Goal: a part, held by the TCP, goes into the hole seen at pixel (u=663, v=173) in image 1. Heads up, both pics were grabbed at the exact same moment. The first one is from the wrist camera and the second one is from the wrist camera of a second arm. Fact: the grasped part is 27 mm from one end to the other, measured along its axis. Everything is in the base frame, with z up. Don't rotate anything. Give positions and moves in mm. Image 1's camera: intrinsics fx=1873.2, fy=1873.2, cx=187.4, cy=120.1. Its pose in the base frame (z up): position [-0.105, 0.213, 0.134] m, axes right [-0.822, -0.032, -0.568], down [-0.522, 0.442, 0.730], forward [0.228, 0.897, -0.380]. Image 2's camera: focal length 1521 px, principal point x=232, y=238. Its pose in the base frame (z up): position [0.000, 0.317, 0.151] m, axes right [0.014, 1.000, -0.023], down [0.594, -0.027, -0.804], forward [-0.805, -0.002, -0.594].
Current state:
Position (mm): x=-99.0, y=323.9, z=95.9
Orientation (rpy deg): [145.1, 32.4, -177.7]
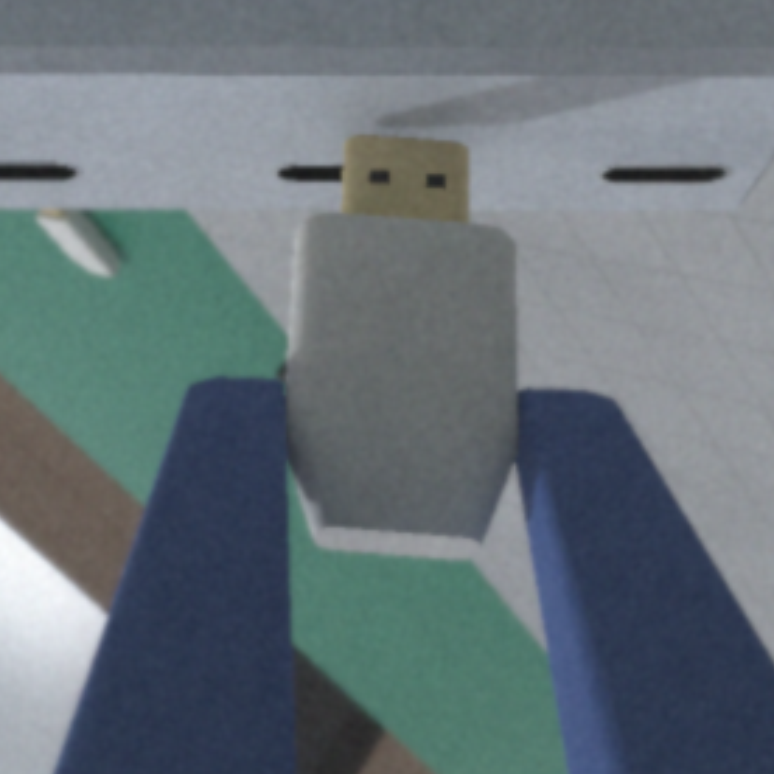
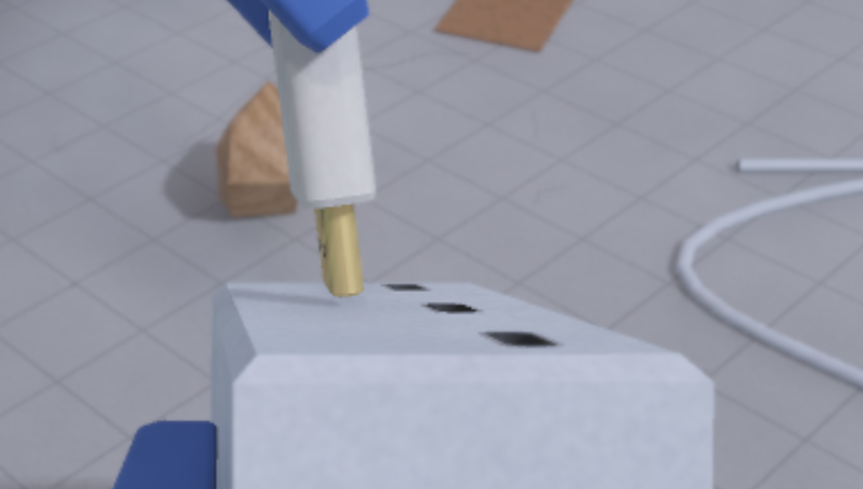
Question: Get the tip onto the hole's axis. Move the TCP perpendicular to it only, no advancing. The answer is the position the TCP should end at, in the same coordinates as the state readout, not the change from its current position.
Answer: x=-114.6, y=330.7, z=84.9
